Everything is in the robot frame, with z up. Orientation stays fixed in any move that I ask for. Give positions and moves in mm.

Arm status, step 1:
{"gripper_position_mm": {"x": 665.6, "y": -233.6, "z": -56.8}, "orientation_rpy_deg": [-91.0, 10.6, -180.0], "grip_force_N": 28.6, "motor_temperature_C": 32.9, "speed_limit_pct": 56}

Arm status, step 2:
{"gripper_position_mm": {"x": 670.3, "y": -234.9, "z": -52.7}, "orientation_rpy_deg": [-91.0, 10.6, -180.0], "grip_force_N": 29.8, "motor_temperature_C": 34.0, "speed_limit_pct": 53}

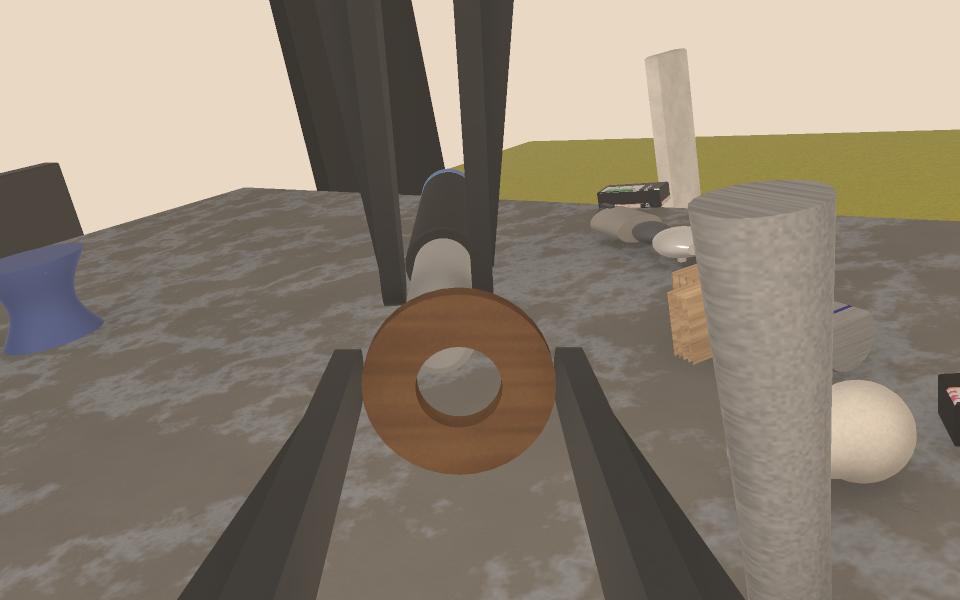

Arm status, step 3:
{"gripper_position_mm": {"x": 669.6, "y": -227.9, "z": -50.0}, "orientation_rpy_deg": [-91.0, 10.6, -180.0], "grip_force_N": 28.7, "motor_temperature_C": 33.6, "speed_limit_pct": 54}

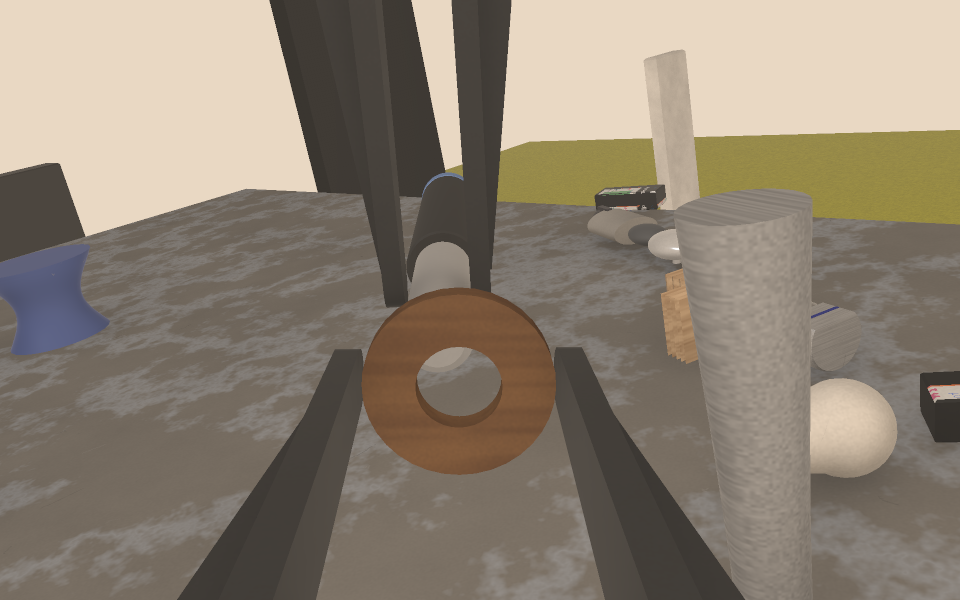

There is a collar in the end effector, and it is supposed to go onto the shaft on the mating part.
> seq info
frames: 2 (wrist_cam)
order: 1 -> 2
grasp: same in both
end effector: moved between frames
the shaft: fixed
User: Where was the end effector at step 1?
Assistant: {"x": 665.6, "y": -233.6, "z": -56.8}
